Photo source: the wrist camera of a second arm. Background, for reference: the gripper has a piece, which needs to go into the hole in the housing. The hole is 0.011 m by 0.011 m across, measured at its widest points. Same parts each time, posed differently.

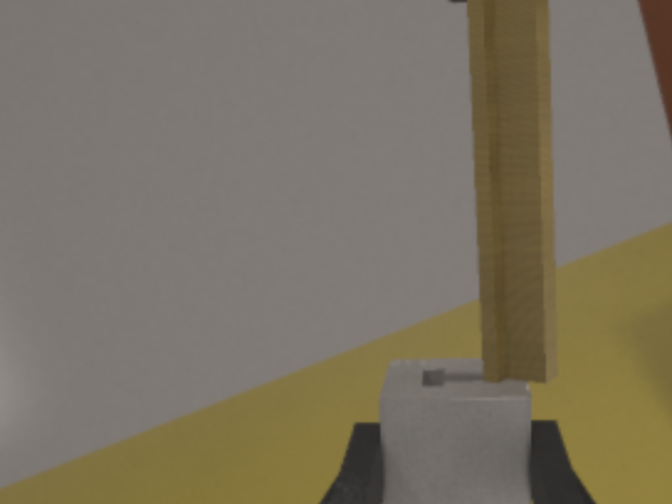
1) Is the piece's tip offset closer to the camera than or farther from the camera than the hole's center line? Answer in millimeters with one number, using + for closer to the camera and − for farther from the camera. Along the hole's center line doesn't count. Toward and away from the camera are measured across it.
1.5

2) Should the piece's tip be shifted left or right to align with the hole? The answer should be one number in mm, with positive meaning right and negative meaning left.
-12.1

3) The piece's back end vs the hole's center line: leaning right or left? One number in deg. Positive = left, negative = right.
2

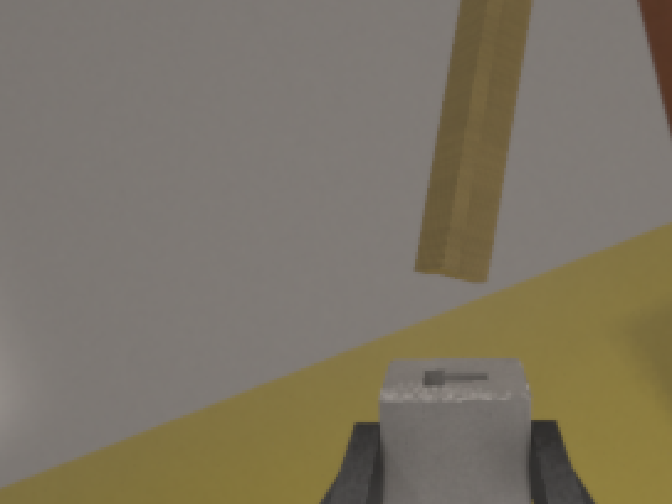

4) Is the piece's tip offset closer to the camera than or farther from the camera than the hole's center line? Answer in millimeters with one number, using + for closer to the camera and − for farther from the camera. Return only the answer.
0.0

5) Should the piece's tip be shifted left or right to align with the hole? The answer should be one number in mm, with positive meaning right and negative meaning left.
0.0

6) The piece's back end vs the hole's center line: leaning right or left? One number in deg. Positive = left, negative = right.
-10

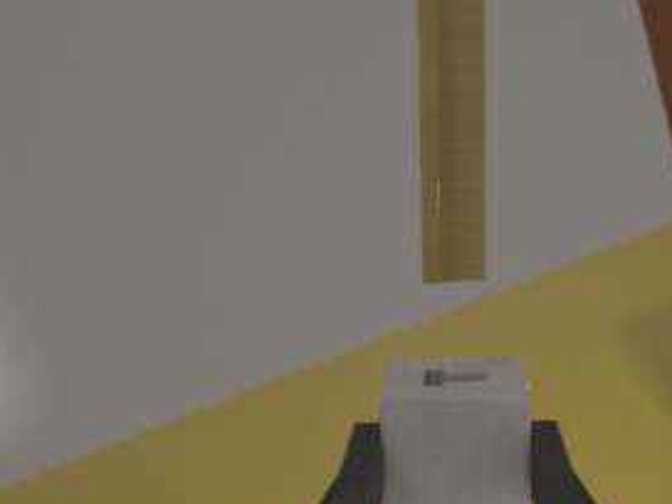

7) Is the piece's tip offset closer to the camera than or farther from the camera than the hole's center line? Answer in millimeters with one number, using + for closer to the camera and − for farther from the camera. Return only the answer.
0.0

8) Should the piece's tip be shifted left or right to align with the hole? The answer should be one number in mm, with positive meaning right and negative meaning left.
0.0

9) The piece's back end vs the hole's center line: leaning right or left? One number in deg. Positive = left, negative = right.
0

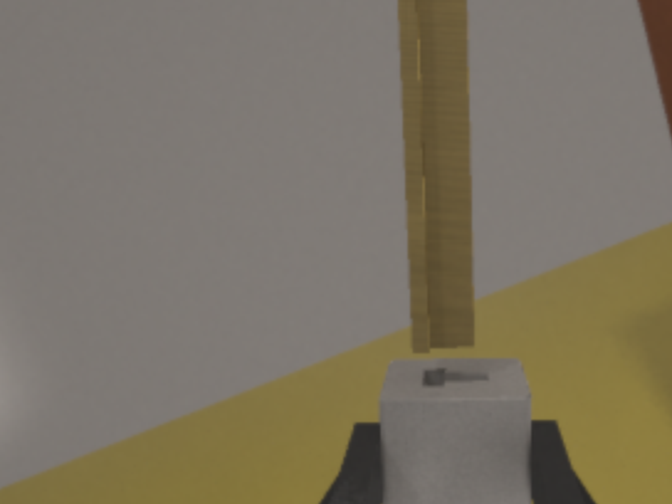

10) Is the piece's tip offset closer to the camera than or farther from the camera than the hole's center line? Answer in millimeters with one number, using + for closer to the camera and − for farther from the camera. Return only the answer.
-1.3

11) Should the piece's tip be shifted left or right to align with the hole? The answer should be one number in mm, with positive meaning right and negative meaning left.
1.8

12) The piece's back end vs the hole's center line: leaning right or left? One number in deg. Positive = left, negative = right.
1

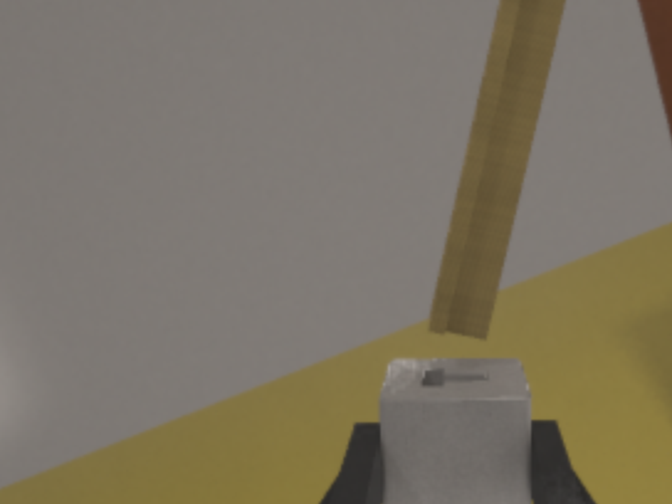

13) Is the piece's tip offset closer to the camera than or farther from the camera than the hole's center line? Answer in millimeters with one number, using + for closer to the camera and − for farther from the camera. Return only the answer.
-5.0

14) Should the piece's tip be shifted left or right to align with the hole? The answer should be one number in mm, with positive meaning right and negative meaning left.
-0.3

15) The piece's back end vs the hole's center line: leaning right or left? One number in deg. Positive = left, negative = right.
-13

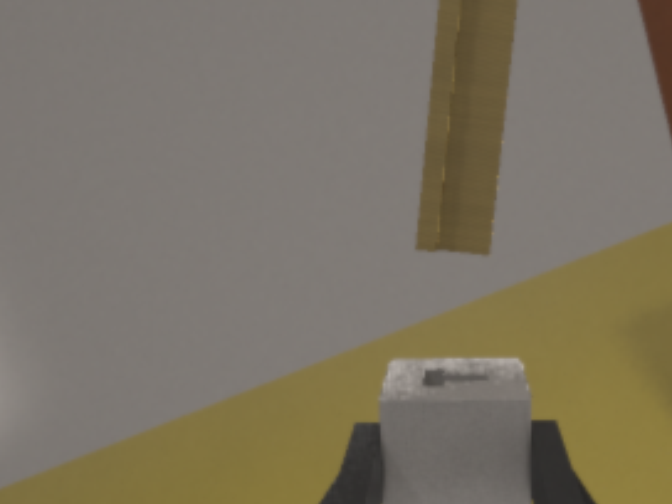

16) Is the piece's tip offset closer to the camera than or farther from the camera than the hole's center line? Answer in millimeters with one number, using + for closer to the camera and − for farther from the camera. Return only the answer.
18.0

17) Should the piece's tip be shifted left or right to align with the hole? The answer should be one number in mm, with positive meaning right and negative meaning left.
-0.1

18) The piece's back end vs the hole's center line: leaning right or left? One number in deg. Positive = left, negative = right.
-6

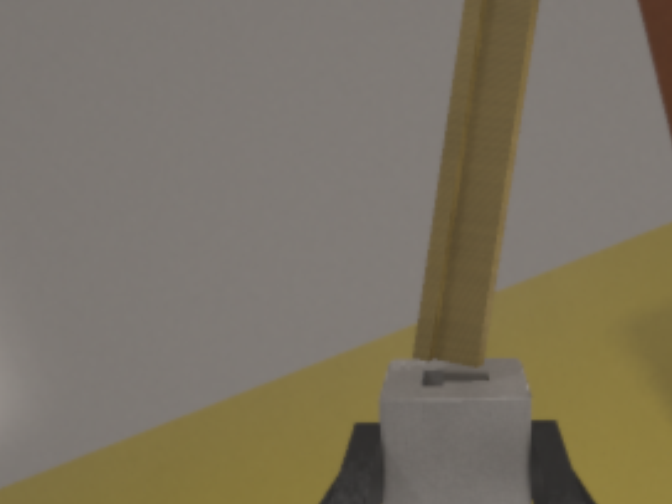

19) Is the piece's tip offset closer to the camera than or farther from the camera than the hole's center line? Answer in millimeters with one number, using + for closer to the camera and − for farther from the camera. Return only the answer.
2.2

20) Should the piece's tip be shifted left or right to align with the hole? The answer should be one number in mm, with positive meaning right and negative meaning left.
0.7

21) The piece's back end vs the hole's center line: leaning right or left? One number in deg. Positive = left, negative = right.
-9

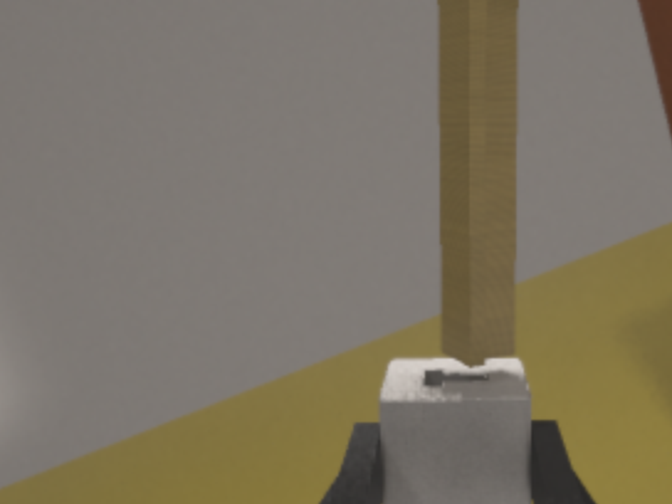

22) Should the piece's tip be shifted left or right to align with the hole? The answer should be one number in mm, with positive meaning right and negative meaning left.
-4.7

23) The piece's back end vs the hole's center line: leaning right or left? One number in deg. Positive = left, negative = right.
0
